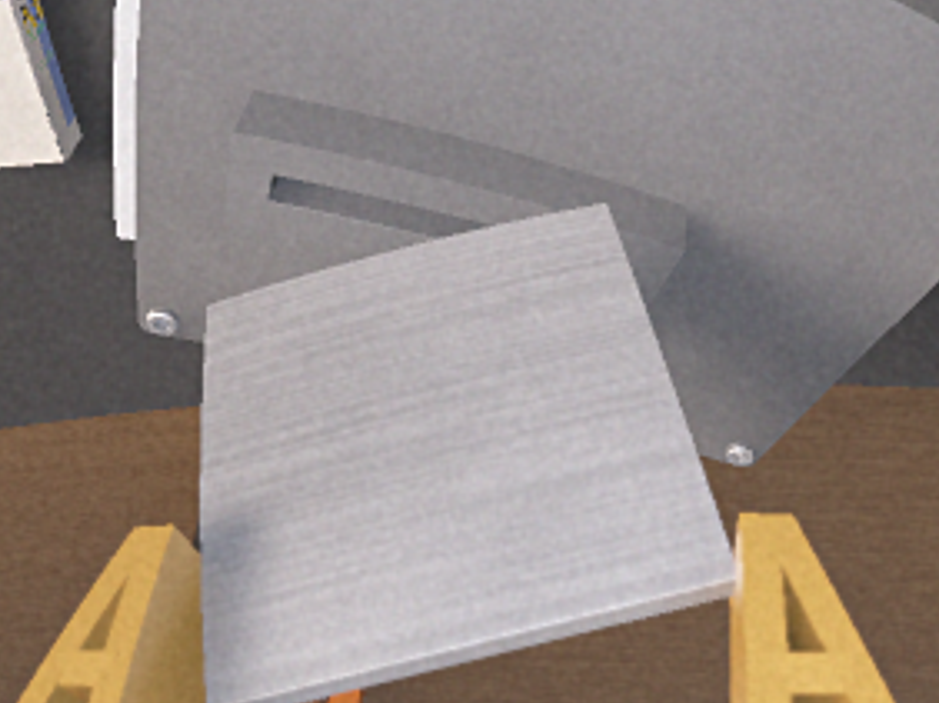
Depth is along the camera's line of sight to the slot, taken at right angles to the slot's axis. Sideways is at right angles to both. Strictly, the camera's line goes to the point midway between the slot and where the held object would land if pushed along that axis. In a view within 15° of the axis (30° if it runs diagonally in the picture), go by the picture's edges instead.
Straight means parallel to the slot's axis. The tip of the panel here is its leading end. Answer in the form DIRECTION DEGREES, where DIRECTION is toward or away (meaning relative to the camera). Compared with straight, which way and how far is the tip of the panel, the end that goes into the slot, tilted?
away 8
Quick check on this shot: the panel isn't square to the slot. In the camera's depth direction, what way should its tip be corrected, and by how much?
Toward the camera, 8°
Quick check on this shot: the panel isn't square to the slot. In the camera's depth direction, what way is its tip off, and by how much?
Away from the camera, 8°
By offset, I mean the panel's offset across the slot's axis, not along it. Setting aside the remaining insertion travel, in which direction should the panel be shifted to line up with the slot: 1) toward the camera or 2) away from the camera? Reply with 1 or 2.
2
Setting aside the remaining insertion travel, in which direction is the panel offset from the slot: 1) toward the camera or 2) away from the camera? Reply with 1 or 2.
1
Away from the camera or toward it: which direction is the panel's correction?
Away from the camera.
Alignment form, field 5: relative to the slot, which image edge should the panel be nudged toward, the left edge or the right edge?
Right edge
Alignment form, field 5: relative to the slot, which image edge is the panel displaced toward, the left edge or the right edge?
Left edge
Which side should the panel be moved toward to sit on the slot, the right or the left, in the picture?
right
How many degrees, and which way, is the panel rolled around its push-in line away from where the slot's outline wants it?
25° counterclockwise.
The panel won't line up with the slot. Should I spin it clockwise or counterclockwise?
Spin it 25° clockwise.
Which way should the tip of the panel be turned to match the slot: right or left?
Right
